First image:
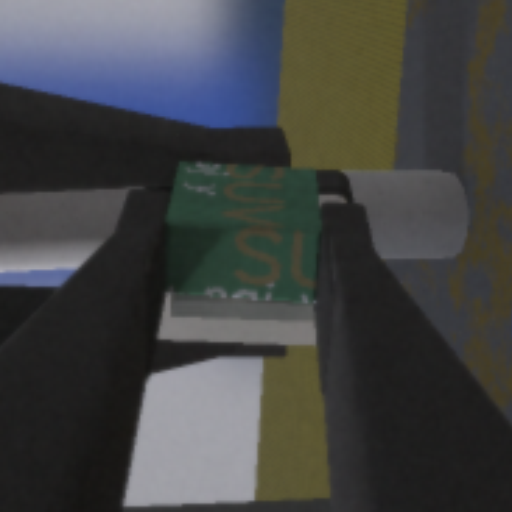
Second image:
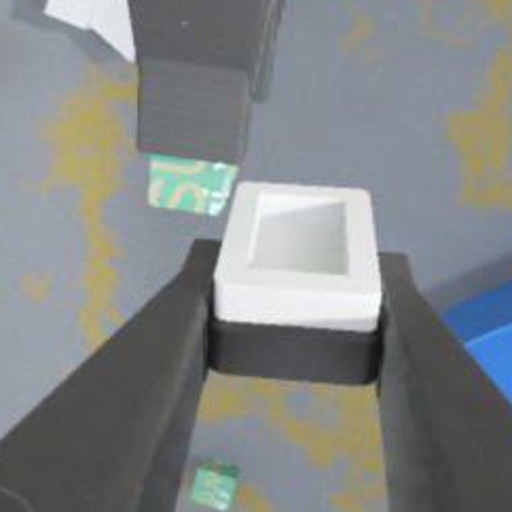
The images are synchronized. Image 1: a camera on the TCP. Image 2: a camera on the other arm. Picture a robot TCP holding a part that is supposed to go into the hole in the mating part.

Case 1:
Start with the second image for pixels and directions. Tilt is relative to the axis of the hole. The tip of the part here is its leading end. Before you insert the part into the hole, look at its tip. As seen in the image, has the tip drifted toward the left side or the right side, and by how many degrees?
The left side, 4 degrees

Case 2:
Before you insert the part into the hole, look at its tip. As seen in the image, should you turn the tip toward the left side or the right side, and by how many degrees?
The right side, 4 degrees

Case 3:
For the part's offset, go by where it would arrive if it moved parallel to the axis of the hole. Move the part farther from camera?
No

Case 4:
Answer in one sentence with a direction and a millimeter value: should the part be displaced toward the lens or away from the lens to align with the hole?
It should be displaced 2 mm toward the lens.

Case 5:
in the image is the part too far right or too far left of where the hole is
too far left

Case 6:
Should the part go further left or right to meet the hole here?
right
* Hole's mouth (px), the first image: (245, 277)
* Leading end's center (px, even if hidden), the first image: (245, 196)
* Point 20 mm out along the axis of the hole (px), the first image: (241, 321)
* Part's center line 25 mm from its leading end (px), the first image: (242, 256)
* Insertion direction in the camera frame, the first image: [0.10, -0.28, 0.96]
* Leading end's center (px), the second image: (198, 183)
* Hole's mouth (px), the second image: (300, 230)
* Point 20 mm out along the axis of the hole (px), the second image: (305, 151)
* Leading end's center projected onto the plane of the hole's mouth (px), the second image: (198, 222)
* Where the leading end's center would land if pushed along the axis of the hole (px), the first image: (246, 179)
